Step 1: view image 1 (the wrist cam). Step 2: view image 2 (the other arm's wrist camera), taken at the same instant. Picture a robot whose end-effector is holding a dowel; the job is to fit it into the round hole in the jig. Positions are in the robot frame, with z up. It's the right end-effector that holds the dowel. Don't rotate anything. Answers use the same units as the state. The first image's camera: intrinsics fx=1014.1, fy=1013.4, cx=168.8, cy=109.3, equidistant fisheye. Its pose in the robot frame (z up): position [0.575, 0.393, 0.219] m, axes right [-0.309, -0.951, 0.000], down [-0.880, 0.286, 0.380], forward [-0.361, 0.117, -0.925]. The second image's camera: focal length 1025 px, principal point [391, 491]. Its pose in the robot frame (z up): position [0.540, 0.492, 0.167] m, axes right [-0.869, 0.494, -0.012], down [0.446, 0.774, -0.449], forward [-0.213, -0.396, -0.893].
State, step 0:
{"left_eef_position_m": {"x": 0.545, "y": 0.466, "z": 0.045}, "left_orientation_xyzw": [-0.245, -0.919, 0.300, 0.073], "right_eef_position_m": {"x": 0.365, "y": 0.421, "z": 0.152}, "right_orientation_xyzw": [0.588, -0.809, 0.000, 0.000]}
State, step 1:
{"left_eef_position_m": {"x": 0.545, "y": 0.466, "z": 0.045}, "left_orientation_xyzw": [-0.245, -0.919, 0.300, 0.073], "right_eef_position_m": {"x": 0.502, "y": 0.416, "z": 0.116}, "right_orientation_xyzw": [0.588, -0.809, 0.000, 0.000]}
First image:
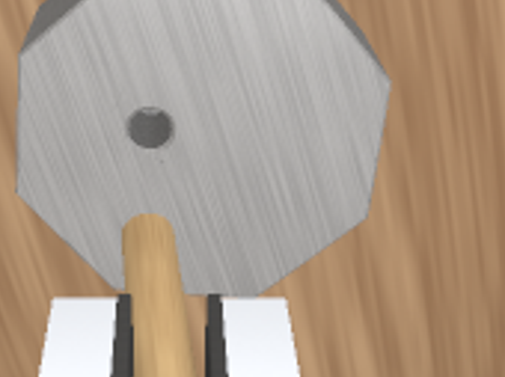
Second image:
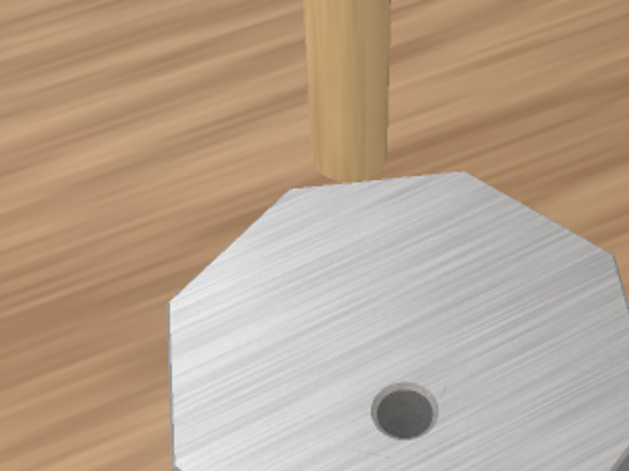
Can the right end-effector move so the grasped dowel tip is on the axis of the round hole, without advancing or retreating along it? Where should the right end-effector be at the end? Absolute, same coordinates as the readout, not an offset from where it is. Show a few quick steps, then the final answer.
Now at {"x": 0.502, "y": 0.416, "z": 0.116}
Move by {"x": -0.005, "y": 0.002, "z": 0.000}
x: 0.502 - 0.005 = 0.497
y: 0.416 + 0.002 = 0.418
z: 0.116 + 0.000 = 0.116
=> {"x": 0.497, "y": 0.418, "z": 0.116}
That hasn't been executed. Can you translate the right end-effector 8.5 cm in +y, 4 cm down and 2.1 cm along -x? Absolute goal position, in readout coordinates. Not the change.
{"x": 0.481, "y": 0.501, "z": 0.076}
